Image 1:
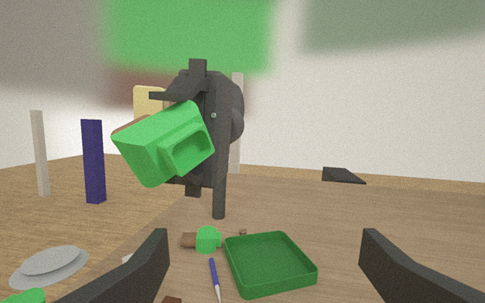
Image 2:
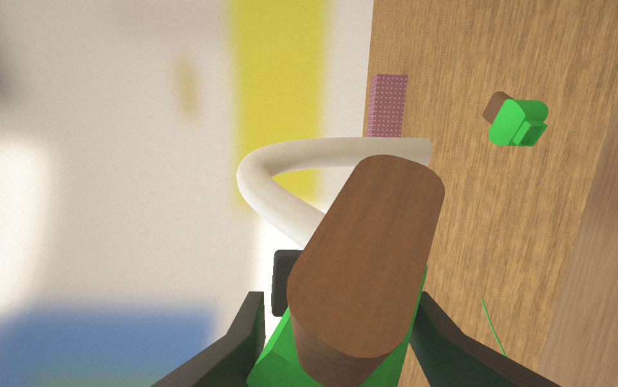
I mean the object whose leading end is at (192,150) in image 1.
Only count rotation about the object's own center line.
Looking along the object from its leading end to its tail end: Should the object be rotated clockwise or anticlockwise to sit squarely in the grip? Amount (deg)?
Clockwise, 28°
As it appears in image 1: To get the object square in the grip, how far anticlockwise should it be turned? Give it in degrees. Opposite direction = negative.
-28
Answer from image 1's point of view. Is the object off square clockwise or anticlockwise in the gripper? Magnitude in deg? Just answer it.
Anticlockwise, 28°
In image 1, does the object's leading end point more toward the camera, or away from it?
Toward
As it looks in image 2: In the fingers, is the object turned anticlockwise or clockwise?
Clockwise
